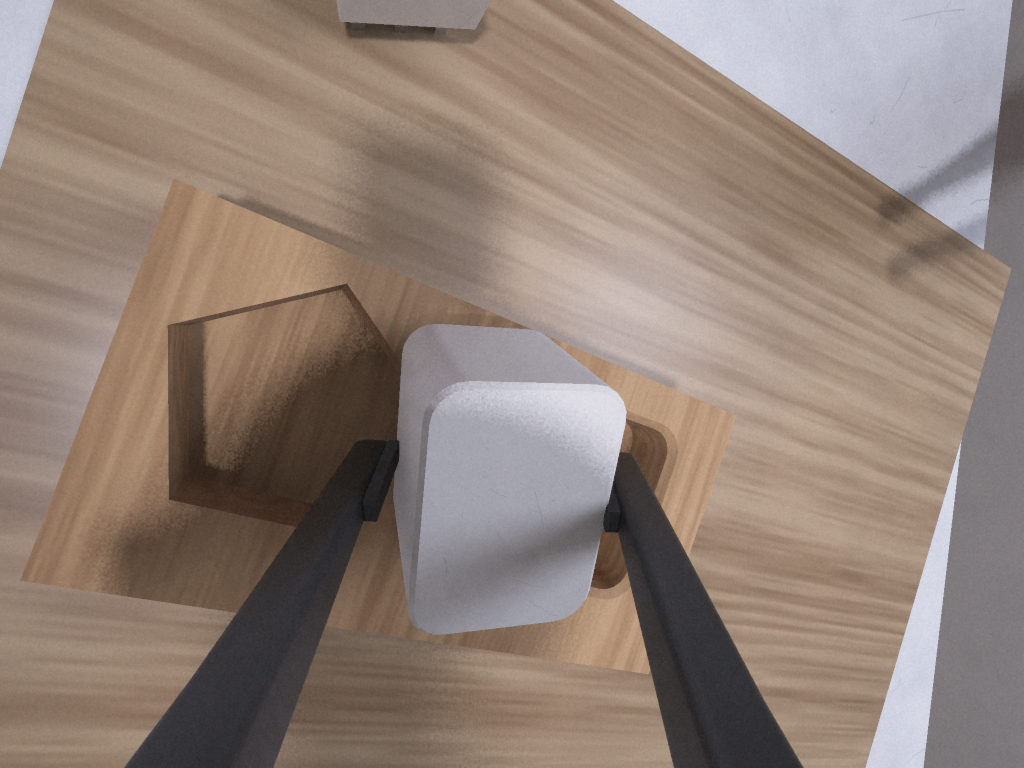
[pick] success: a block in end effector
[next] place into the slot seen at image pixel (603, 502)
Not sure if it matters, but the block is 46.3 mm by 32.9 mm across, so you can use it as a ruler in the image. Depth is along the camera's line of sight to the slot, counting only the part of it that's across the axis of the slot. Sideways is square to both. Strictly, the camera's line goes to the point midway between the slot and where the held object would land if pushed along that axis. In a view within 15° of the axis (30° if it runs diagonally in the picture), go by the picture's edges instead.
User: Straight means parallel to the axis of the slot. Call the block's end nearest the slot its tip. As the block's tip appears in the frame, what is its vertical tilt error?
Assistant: Tip tilted up

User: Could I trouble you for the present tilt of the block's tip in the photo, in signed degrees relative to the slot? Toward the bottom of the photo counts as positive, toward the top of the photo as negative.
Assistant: -15°

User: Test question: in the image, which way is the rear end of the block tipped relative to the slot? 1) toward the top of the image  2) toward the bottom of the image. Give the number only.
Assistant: 2

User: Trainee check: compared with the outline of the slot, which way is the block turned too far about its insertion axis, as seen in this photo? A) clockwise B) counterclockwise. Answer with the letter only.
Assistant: B

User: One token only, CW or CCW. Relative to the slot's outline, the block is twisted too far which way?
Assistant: CCW

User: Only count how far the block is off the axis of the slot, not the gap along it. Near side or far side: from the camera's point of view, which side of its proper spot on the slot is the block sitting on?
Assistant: Near side

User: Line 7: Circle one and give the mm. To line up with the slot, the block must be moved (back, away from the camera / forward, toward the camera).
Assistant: Back, away from the camera, 46.7 mm

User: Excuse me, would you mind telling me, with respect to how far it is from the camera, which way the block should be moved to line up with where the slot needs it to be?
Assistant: Farther from the camera
